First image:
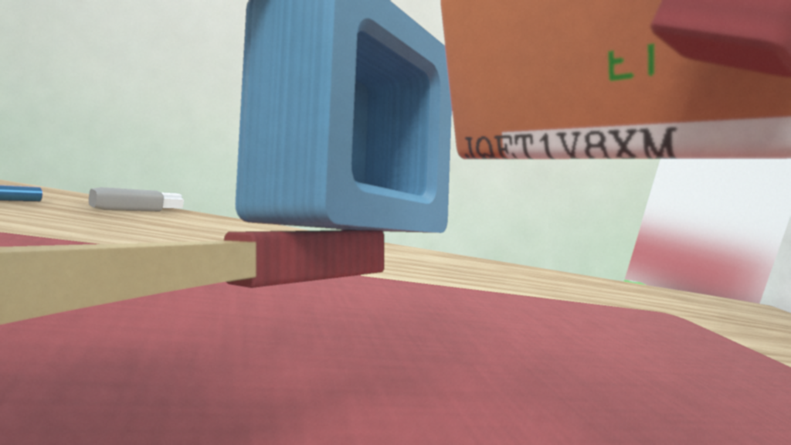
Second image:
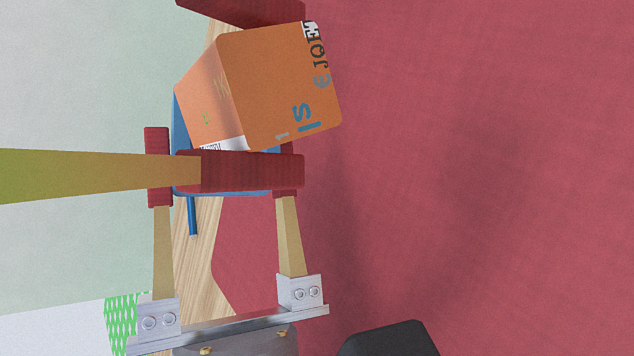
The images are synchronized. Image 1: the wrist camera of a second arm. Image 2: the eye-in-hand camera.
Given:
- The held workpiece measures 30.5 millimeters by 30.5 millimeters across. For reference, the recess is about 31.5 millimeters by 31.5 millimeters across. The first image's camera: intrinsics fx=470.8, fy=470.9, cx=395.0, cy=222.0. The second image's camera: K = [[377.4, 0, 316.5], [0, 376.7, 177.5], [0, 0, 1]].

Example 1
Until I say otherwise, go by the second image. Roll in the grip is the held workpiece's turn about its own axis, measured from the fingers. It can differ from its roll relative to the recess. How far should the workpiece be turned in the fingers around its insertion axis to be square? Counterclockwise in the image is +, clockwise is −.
-19°
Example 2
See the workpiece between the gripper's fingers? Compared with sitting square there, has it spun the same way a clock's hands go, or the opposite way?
It has spun the opposite way to a clock's hands, by 19°.
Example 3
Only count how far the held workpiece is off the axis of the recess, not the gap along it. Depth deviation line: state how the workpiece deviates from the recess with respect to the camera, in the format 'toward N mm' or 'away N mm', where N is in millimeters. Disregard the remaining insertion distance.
toward 2.7 mm
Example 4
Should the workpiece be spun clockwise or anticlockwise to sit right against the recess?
clockwise
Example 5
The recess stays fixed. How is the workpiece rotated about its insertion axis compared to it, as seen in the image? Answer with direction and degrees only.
counterclockwise 20 degrees
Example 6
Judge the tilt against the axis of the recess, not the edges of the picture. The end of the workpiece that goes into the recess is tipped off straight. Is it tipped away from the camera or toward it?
away
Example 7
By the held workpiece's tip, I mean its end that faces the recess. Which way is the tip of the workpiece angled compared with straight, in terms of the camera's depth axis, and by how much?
Away from the camera, 12°
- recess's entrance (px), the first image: [402, 120]
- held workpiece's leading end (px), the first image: [499, 72]
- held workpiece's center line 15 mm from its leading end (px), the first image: [568, 61]
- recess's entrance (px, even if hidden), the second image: [229, 134]
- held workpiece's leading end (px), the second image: [221, 113]
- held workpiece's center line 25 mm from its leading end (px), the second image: [240, 104]
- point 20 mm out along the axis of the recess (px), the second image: [238, 117]
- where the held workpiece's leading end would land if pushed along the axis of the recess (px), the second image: [213, 132]
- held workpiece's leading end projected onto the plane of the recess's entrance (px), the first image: [404, 89]
